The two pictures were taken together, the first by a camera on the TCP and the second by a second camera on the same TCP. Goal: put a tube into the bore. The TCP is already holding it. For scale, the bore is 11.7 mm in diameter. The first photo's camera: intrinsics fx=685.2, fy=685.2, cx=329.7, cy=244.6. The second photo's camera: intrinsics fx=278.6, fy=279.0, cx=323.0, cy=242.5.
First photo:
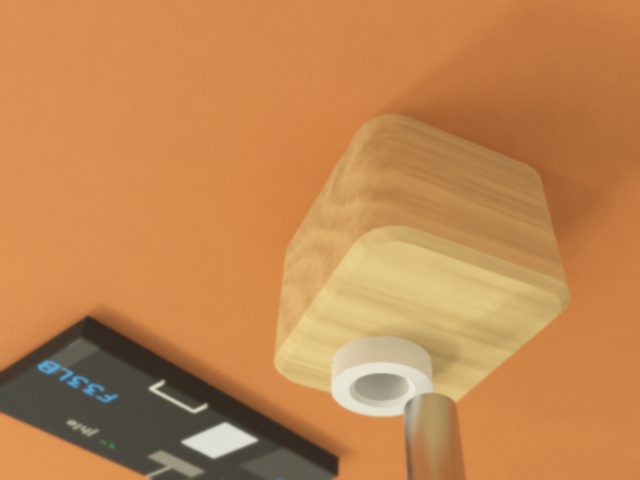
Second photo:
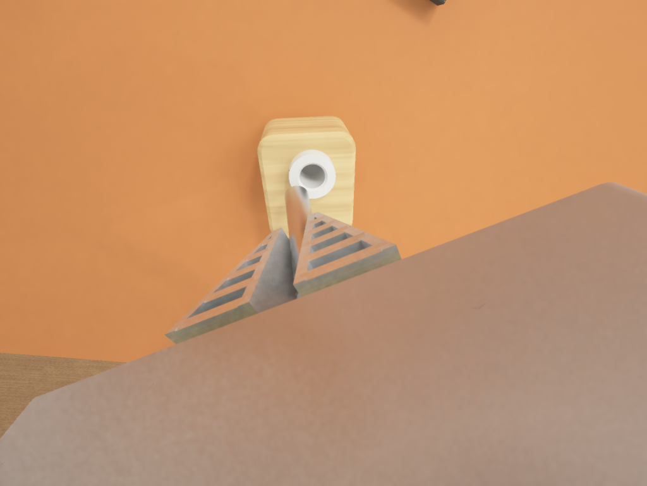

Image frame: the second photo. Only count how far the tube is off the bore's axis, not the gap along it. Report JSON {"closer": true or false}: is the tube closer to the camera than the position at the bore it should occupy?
{"closer": false}
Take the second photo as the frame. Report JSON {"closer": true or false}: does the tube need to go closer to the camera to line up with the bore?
{"closer": true}
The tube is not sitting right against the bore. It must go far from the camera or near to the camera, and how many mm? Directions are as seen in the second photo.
Near to the camera, by 5.9 mm.
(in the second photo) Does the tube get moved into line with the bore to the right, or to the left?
right
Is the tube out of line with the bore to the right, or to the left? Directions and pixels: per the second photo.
left
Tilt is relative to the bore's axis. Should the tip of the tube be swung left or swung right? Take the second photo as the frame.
It should be swung right.
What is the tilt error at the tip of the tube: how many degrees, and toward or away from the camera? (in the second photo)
8.8° toward the camera
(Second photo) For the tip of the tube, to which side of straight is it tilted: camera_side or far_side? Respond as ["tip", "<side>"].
["tip", "camera_side"]
